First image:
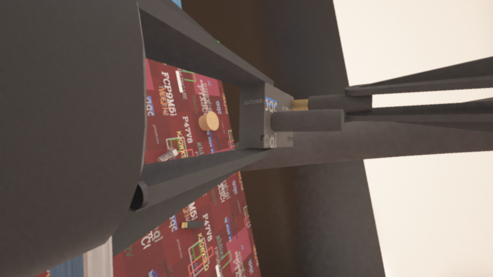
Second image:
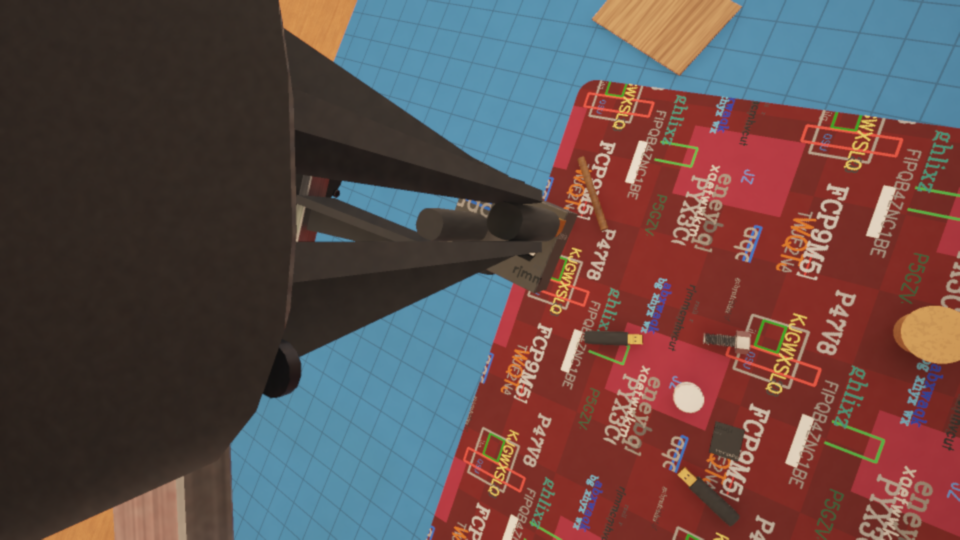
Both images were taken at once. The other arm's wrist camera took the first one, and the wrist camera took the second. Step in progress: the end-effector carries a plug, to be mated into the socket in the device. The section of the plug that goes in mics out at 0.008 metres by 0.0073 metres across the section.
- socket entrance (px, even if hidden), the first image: (288,124)
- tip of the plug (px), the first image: (293,106)
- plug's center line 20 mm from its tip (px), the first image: (322,104)
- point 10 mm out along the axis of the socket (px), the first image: (303,124)
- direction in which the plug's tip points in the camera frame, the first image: [-0.87, -0.01, 0.49]
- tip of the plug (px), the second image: (553,225)
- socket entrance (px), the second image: (527,250)
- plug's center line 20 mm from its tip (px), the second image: (536,224)
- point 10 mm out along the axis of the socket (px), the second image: (517,250)
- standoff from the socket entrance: 0.4 mm
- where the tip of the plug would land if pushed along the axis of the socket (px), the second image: (554,225)
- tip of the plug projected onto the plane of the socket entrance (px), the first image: (292,106)
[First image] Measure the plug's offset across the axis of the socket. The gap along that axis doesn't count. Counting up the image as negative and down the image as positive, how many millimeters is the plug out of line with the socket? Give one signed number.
-12.6 mm
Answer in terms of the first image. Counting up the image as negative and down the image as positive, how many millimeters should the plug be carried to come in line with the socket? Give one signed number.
+12.6 mm
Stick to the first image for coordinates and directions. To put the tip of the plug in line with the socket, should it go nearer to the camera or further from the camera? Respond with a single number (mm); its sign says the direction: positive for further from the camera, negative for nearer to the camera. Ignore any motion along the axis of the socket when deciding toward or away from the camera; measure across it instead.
-8.2
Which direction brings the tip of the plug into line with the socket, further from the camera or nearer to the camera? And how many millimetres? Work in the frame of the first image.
8.2 mm nearer
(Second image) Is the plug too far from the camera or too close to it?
Too close to the camera, by 11.3 mm.
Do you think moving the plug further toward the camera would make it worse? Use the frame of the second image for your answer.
Yes
